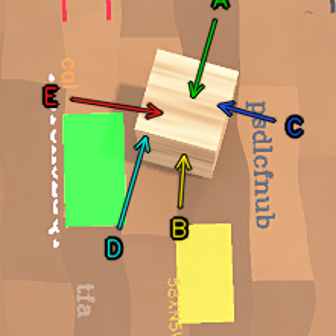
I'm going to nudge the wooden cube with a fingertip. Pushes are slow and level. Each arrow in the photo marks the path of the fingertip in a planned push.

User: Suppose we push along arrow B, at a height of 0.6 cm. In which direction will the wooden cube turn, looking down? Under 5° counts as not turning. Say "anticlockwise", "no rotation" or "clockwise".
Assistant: no rotation
